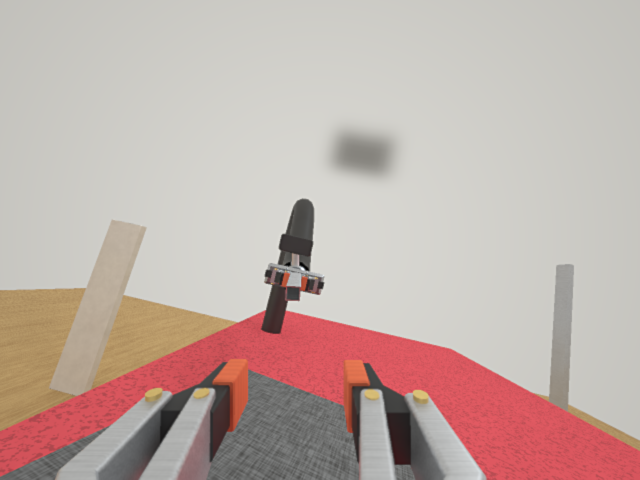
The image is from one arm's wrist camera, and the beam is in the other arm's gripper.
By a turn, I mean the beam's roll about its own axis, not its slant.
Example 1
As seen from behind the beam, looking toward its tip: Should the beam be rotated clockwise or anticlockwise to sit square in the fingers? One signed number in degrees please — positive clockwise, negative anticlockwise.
-9.6
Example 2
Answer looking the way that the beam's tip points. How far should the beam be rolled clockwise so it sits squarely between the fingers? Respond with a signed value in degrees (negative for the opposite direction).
-9.6
